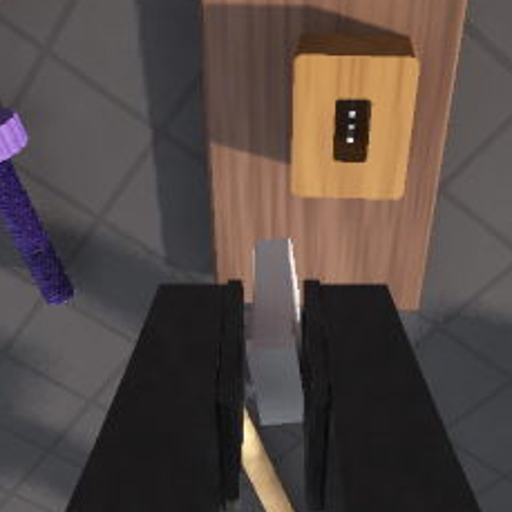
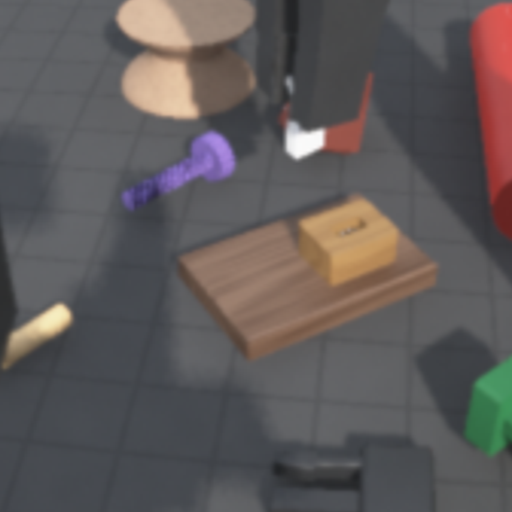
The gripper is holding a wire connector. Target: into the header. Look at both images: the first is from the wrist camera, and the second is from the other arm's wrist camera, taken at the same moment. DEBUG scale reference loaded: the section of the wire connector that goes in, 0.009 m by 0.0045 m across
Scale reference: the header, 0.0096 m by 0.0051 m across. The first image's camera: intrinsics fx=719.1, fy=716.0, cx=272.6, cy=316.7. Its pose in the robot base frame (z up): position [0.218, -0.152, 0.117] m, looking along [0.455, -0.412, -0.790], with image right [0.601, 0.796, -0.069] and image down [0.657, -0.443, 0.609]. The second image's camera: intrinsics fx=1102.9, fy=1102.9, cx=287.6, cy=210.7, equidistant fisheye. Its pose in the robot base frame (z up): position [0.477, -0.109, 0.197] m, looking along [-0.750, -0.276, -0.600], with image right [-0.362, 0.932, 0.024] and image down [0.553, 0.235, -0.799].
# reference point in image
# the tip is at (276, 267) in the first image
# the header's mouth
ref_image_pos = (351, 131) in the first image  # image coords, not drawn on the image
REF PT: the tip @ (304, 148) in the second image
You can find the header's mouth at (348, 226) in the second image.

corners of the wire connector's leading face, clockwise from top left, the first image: (254, 239), (290, 235), (298, 293), (264, 297)
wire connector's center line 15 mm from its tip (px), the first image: (277, 342)
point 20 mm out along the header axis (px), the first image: (354, 197)
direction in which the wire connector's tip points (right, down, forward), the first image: [0.00, -0.62, 0.79]
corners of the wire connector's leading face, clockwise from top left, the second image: (285, 150), (311, 138), (323, 146), (296, 159)
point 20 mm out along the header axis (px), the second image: (353, 164)
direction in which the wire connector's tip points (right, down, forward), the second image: [-0.06, 0.76, 0.65]
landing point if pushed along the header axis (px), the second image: (301, 218)
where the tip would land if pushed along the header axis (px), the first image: (286, 185)

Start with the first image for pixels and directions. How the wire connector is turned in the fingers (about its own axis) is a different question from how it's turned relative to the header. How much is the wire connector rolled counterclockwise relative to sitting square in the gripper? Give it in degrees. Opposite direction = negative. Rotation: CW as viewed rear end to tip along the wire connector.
+8

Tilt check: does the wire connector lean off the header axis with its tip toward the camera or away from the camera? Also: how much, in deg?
0°

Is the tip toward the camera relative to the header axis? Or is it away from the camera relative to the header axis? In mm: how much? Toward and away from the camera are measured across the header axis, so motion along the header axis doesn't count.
away, 9.1 mm

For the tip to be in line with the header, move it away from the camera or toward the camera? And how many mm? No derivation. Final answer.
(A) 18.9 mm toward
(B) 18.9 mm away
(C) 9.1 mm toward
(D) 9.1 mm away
C

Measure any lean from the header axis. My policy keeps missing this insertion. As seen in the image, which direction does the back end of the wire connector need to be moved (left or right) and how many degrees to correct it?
Left, 4 degrees

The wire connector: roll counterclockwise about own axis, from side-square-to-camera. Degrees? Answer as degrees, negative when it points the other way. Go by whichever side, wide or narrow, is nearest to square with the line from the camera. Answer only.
+7
